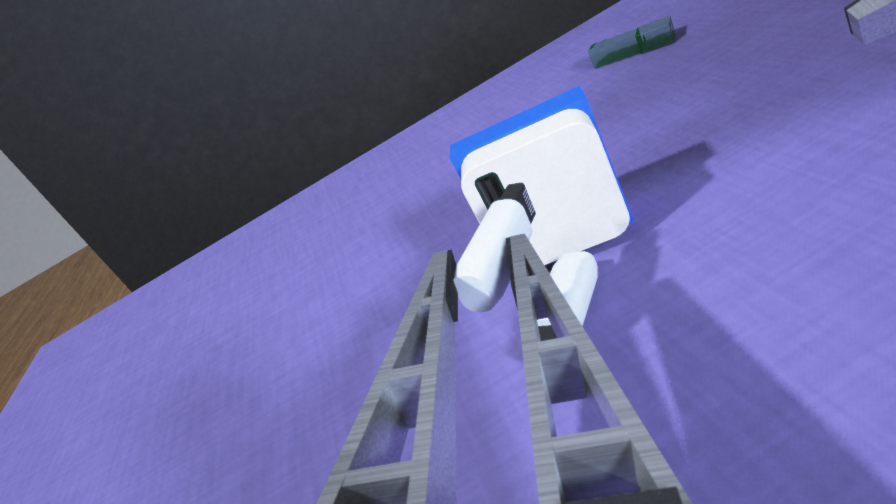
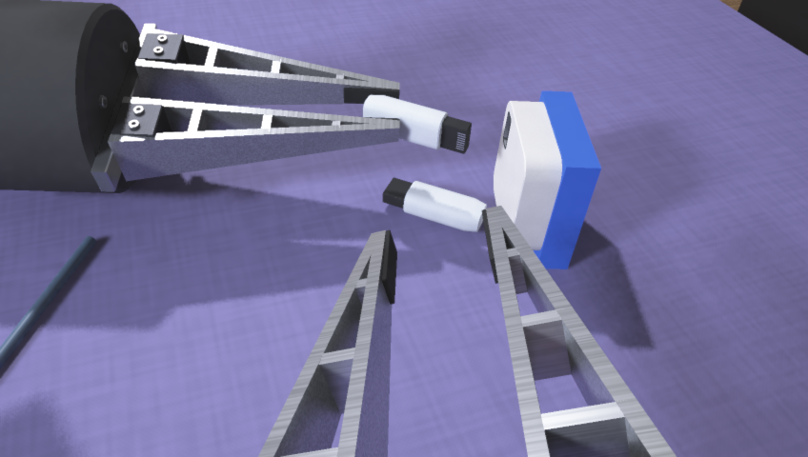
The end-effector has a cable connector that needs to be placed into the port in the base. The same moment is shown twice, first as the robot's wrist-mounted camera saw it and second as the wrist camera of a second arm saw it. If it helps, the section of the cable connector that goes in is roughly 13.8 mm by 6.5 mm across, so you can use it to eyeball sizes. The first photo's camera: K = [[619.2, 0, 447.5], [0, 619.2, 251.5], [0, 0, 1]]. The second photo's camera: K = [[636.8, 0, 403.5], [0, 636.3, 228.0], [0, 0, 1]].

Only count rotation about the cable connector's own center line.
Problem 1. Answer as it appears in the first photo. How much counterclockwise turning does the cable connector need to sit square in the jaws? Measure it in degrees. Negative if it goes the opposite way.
-9
